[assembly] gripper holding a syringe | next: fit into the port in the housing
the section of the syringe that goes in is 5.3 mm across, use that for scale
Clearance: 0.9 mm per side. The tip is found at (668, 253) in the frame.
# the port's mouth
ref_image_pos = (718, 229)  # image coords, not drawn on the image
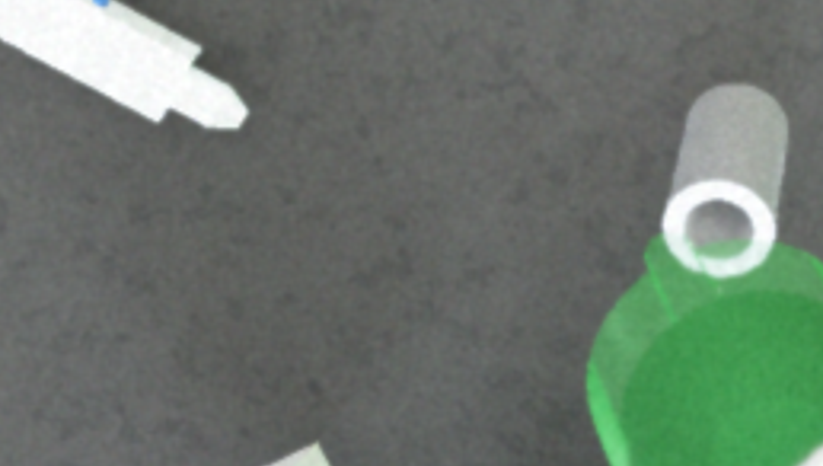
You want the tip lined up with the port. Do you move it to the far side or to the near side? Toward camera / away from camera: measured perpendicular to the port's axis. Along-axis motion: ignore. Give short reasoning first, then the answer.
Tip at (668, 253), port at (718, 229)
Gap along the axis ≈ 15.8 mm
Pushed straight in, it lands at (688, 162)
Its miss has a component of 59.3 px to the near side
Scale that way ≈ 8.94 px/mm
Offset = 59.3 / 8.94 = 6.6 mm
Answer: Far side
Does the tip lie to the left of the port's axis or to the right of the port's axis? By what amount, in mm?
Left, 4.1 mm
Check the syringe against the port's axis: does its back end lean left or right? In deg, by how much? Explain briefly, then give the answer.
Tip at (668, 253)
30 mm back along its center line: (760, 428)
If it were straight, that would be at (621, 465)
The difference has a component of 128.7 px right
At about 13.17 px/mm, that's 128.7 / 13.17 = 9.8 mm
Its back end leans asin(9.8 / 30) = 19° that way, so its tip points left
Answer: Right, 19°
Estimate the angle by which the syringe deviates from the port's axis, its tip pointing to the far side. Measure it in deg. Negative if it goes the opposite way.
9
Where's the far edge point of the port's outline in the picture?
(712, 259)
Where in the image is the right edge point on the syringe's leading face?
(691, 254)
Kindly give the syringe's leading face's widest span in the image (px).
48 px
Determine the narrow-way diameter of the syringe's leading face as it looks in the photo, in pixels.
41 px
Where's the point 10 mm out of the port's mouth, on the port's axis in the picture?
(708, 286)
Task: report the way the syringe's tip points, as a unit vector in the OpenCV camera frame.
[-0.32, -0.42, 0.85]
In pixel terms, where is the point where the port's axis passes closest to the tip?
(701, 322)
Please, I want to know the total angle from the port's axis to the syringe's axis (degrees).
21°
